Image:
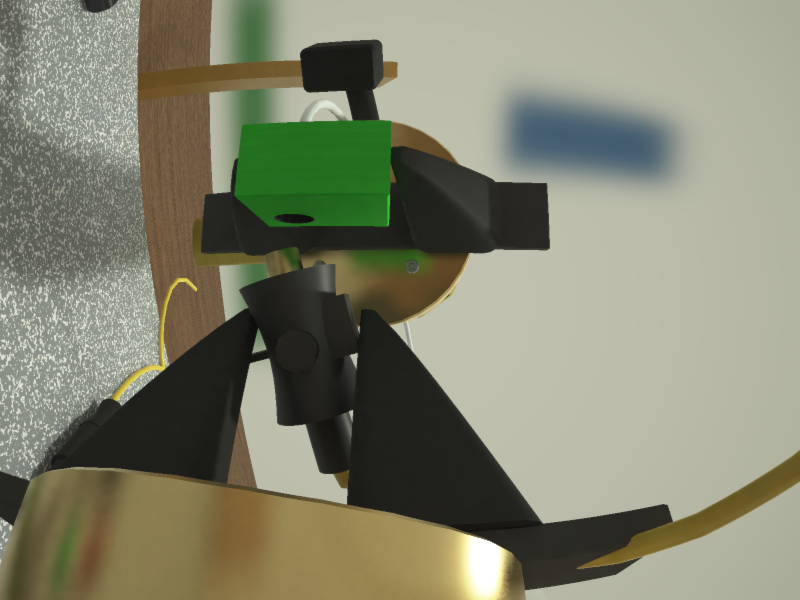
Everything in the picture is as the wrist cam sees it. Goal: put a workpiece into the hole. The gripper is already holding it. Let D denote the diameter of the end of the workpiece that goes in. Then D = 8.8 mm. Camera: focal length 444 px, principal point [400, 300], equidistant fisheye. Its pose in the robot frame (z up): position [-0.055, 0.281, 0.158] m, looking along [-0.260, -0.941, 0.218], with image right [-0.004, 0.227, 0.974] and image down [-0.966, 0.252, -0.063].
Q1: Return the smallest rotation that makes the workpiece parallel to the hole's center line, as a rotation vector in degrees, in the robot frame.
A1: [-5, -16, -1]

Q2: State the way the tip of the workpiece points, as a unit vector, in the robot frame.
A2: [0.94, -0.28, -0.20]

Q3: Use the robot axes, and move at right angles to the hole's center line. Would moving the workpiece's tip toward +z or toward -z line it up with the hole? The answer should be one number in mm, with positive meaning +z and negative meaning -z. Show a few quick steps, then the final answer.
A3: Move to the right ≈ 2.9 mm, along [-0.09, -0.02, 1.00]
Move further from the camera ≈ -0.7 mm, along [-0.30, -0.95, -0.04]
z: 2.9 × 1.0 + -0.7 × -0.04 = 2.9 mm
=> 2.9

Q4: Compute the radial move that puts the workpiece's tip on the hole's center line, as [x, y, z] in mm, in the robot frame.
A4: [-0.1, 0.6, 2.9]
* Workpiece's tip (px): [280, 252]
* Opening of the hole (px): [294, 218]
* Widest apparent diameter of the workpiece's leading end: 34 px
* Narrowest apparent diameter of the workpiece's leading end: 5 px
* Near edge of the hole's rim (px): [294, 213]
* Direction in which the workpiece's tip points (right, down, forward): [-0.26, -0.96, -0.02]
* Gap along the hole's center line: 8.3 mm
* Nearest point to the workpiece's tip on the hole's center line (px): [292, 252]
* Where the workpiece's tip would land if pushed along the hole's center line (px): [282, 219]
